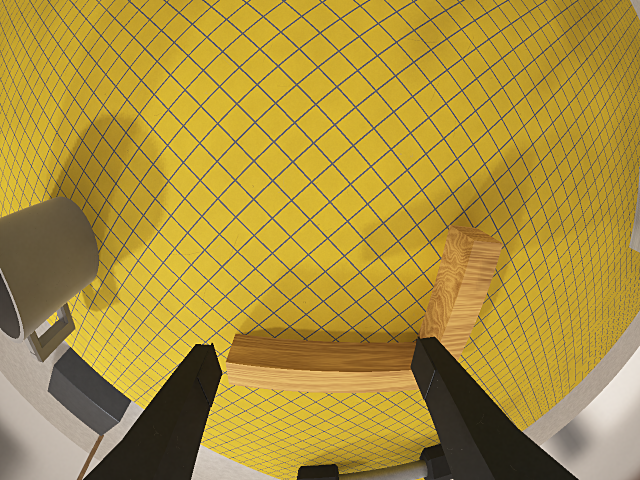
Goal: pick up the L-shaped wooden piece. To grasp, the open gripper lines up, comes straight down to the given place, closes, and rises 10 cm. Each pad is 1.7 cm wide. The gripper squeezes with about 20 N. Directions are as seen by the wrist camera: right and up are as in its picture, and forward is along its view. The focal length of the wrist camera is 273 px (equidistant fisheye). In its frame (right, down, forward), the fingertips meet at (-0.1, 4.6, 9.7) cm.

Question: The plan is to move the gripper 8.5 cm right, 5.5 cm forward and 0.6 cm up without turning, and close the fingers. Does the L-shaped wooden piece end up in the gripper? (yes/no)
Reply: yes

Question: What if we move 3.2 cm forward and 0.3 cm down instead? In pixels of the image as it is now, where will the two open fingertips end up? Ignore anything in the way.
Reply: (240, 338) and (393, 333)
